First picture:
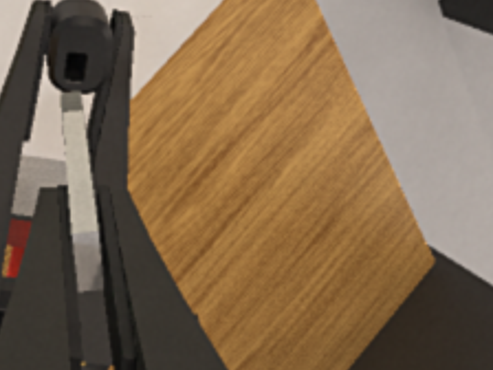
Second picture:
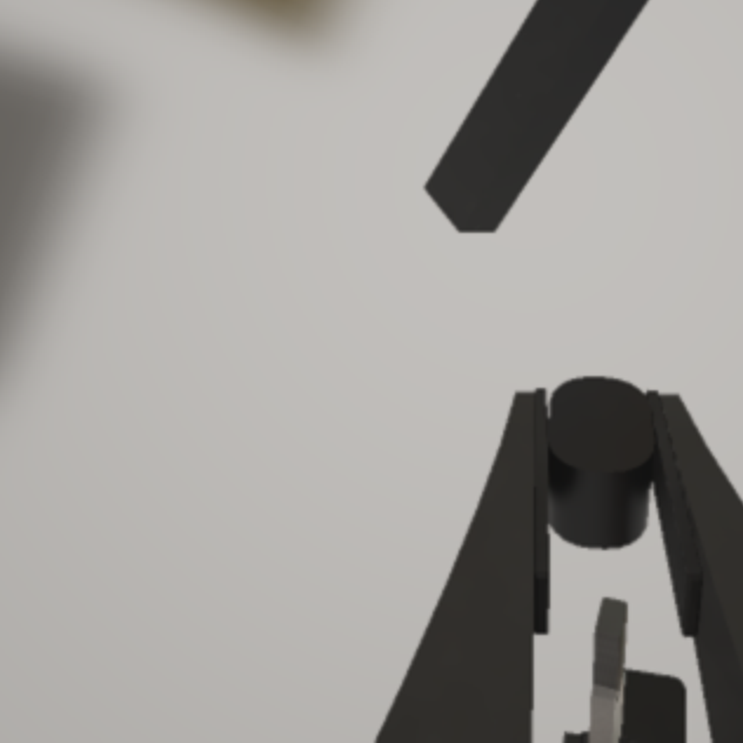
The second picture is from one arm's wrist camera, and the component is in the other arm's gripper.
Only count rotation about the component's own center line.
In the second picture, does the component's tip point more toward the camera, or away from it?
toward
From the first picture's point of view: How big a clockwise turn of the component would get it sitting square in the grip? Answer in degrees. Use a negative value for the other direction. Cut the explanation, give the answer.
7
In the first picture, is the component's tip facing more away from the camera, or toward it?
away
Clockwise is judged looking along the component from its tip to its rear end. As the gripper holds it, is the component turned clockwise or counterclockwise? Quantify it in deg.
clockwise, 7°
